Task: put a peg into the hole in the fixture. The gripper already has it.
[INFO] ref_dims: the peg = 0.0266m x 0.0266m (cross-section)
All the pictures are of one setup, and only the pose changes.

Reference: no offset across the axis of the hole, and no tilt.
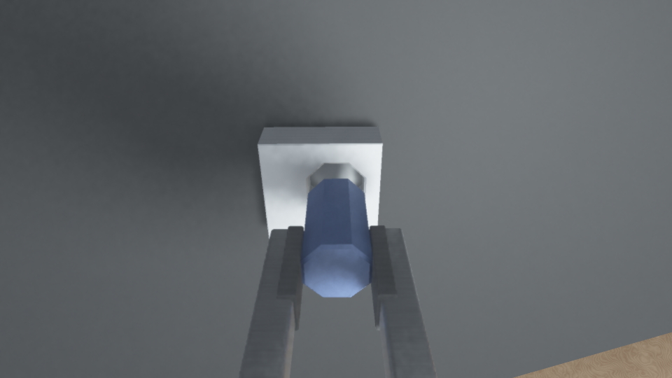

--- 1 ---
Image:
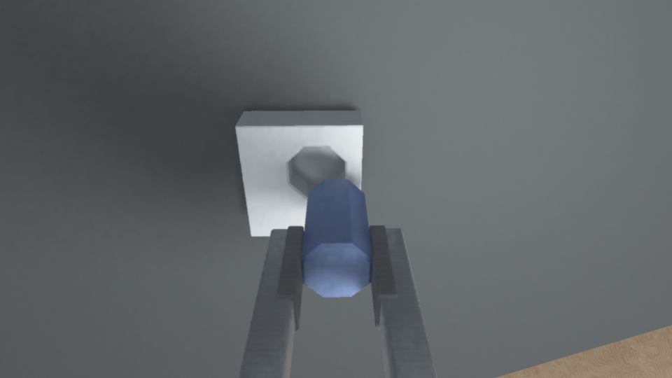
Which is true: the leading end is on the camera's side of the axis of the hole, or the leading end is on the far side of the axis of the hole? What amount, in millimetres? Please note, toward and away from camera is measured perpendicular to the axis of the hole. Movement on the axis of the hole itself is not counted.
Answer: 9.1 mm to the far side

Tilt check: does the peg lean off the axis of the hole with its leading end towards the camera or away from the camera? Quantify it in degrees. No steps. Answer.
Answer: 0 degrees

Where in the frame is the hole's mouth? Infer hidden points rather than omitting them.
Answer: x=317, y=173

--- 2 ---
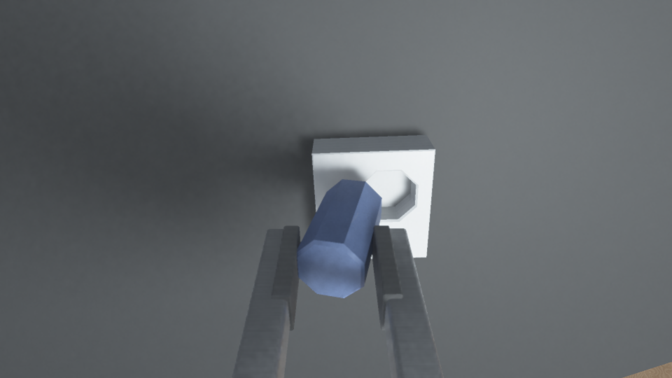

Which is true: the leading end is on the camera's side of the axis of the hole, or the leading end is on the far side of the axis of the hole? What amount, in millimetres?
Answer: 5.6 mm to the camera's side

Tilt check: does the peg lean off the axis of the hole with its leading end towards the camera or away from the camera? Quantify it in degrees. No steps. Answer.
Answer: 0 degrees

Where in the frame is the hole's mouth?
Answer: x=388, y=197

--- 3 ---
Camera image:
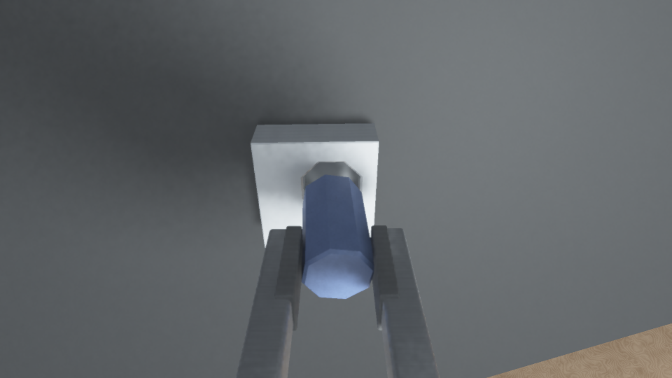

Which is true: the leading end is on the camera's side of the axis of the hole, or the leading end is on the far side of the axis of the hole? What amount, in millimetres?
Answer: 0.0 mm

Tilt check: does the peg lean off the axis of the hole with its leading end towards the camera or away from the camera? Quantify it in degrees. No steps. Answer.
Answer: 4 degrees towards

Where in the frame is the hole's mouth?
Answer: x=331, y=187
